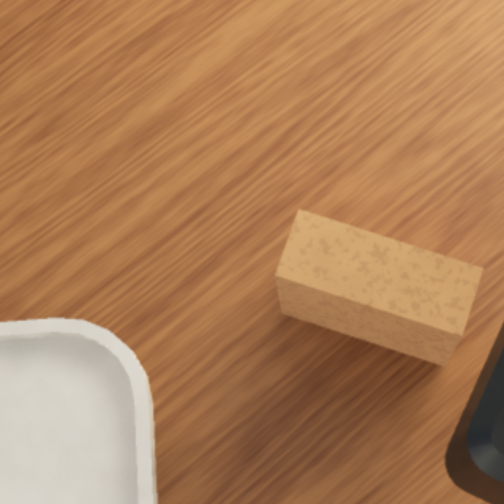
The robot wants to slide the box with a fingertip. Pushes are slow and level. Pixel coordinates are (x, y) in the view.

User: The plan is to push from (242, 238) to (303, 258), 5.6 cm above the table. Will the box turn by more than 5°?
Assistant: No.
